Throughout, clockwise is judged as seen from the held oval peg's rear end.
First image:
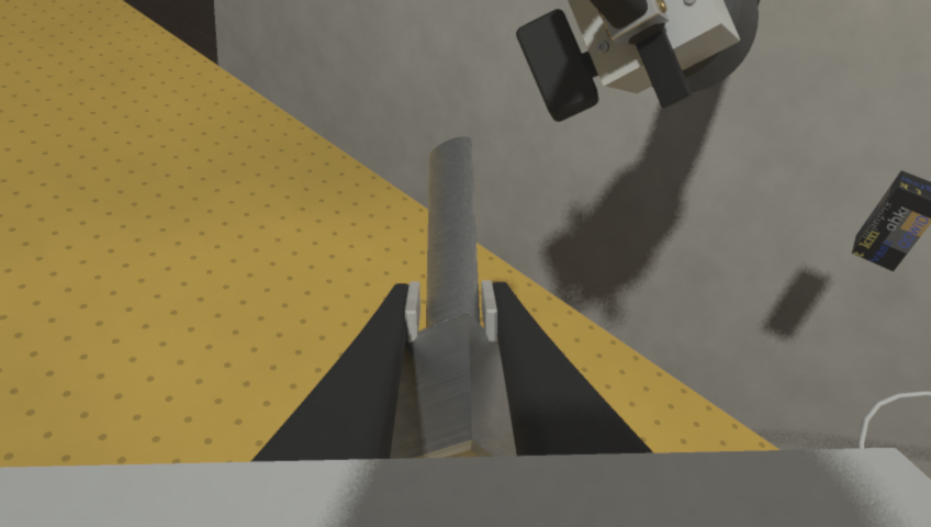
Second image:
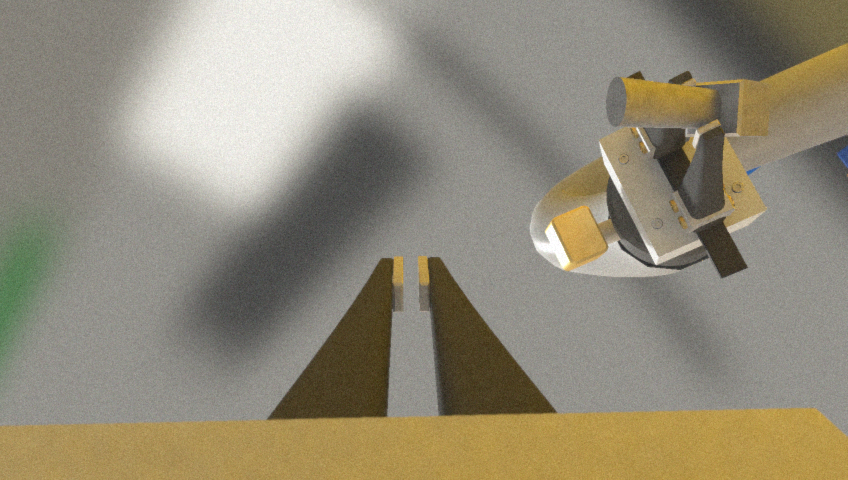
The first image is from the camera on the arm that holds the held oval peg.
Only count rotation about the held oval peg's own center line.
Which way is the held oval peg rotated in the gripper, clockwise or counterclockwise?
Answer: Counterclockwise
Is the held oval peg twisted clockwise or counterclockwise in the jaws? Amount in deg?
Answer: Counterclockwise, 32°
